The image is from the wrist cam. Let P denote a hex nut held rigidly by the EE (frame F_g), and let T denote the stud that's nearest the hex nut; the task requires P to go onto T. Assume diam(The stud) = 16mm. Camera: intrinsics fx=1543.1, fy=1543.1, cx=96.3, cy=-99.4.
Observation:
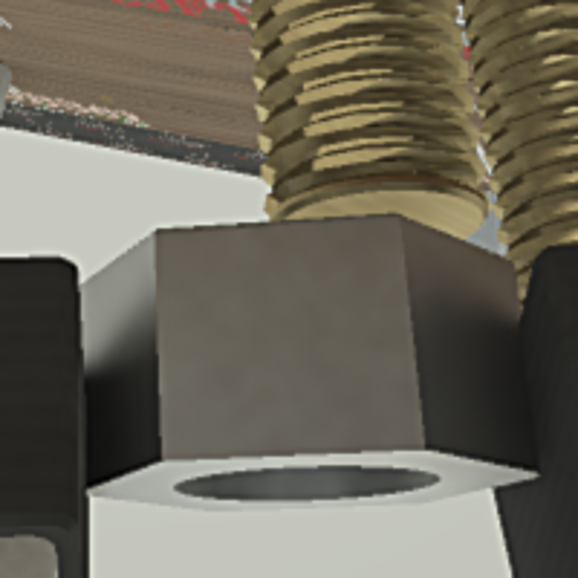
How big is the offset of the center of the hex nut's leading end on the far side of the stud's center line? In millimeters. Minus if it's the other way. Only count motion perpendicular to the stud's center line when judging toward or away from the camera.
-4
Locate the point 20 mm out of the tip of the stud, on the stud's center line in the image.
[416, 530]
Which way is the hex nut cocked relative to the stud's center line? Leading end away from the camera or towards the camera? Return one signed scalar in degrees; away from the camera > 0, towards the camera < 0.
-4
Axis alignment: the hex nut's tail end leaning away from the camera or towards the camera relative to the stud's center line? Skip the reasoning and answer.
away
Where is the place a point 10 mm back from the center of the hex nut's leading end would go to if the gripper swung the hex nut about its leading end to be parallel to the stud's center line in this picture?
[303, 423]
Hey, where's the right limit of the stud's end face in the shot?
[483, 219]
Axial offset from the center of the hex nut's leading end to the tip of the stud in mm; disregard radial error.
4 mm
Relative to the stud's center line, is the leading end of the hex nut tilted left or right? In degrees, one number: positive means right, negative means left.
+1
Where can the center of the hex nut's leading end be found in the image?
[289, 271]
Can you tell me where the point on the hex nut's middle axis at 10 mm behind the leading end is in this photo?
[301, 425]
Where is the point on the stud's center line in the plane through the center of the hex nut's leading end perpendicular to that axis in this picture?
[385, 280]
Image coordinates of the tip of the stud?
[378, 227]
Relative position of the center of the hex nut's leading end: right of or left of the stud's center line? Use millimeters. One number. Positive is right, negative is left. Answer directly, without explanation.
-6
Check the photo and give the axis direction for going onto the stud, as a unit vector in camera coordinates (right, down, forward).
[-0.02, -0.85, 0.52]
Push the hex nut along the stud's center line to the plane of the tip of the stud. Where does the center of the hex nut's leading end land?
[284, 218]
